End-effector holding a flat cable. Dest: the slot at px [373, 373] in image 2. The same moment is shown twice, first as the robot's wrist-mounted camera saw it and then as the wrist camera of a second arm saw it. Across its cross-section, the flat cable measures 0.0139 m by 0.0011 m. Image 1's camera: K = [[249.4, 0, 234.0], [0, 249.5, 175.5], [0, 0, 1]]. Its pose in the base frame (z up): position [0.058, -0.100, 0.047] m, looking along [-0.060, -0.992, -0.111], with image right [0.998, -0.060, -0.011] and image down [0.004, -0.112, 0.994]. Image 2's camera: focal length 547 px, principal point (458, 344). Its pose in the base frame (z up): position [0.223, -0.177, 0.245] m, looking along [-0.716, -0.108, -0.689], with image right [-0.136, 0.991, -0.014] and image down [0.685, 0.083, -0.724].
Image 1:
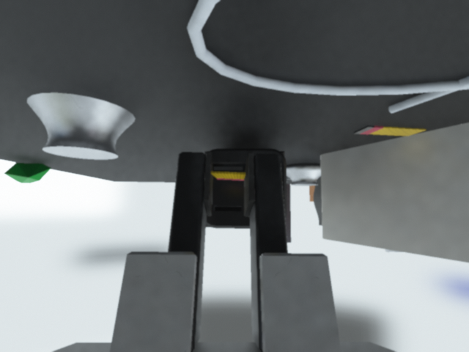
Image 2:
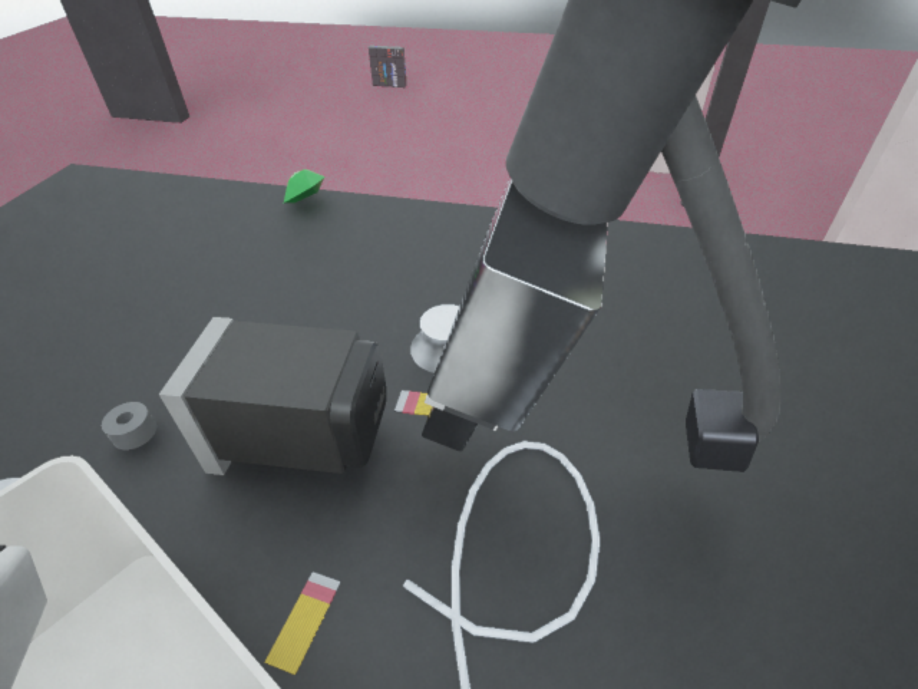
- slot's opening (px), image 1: (227, 208)
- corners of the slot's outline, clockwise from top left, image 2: (377, 361), (378, 364), (370, 387), (369, 383)
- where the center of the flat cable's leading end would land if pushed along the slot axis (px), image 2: (376, 399)
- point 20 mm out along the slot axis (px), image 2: (413, 377)
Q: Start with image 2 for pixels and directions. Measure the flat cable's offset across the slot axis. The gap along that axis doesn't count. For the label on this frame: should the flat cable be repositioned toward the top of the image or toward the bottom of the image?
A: Top
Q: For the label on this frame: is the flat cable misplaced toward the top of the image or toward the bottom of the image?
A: Bottom
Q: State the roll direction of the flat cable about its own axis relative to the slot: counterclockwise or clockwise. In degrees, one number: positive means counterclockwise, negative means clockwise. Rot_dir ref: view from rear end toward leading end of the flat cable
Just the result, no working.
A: -2
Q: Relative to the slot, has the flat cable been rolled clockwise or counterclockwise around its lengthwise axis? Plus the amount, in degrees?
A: 2° clockwise
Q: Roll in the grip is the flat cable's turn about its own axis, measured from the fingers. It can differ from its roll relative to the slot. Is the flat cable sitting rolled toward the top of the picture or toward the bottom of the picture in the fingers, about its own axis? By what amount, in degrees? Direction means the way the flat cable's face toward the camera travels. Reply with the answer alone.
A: 2° up
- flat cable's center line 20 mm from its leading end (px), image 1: (229, 176)
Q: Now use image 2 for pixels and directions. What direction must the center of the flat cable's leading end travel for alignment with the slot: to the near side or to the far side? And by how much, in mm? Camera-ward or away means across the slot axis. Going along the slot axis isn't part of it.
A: 10.6 mm to the near side
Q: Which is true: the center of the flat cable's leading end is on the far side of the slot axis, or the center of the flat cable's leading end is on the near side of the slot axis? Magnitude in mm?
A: 10.6 mm to the far side
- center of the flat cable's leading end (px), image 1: (230, 179)
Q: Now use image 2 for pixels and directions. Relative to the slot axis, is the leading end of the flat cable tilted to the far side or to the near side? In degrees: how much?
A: 3° to the far side
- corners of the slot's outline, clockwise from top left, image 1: (214, 206), (240, 206), (240, 210), (214, 210)
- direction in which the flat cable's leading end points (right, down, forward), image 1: [0.02, 0.08, 1.00]
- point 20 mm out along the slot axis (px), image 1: (224, 209)
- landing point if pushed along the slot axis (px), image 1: (232, 181)
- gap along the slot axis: 11.3 mm
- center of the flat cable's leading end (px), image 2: (398, 401)
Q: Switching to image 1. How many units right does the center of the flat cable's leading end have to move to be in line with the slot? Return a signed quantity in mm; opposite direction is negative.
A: -2.6
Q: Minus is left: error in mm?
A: 2.6 mm
